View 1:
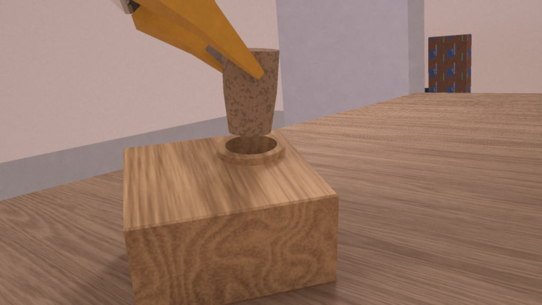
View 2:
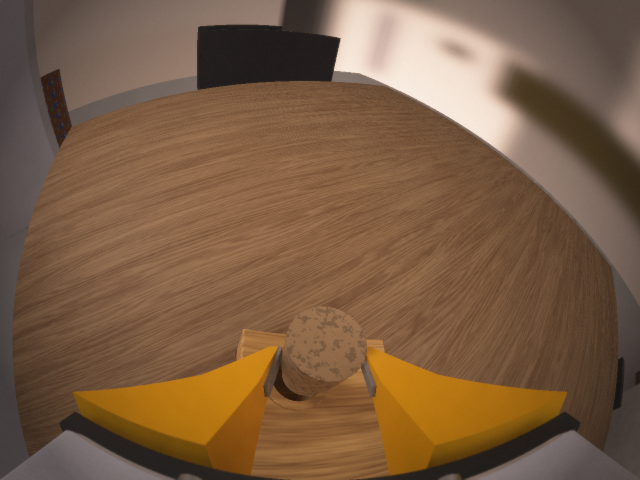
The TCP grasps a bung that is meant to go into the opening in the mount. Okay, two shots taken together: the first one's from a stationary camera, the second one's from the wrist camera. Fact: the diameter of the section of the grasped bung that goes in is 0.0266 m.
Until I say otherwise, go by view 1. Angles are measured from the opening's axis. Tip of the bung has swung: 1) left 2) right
1
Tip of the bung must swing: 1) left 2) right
2
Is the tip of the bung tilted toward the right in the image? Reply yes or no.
no
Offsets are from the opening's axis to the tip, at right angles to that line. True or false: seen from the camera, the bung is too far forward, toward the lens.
True
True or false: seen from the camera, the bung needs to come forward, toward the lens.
False
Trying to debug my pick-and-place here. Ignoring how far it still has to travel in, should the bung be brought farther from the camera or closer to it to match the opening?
Farther
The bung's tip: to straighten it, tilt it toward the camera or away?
Away, by 7°.
